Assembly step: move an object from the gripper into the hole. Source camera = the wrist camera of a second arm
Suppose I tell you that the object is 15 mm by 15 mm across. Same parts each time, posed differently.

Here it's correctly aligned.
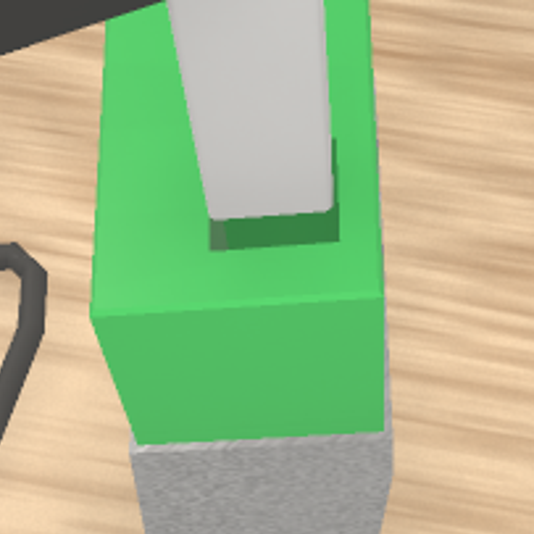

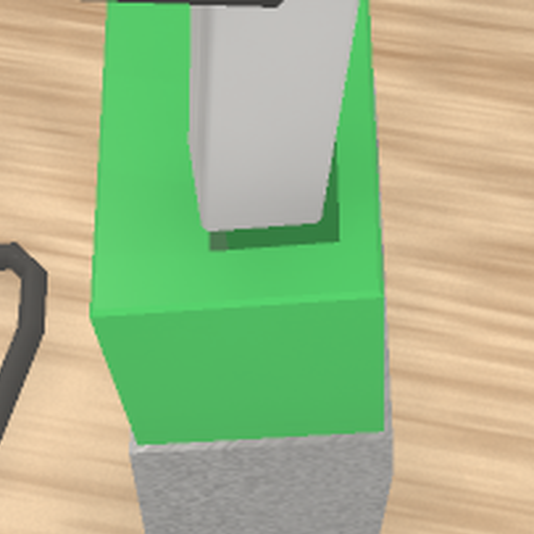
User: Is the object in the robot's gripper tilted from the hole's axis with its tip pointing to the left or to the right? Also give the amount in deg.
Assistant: left, 9°

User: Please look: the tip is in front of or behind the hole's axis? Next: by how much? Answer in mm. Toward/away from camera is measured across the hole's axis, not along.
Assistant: behind, 1.5 mm

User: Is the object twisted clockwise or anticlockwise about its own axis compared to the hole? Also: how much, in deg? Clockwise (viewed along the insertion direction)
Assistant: anticlockwise, 8°

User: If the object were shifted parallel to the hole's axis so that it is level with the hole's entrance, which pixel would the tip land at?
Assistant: (255, 187)
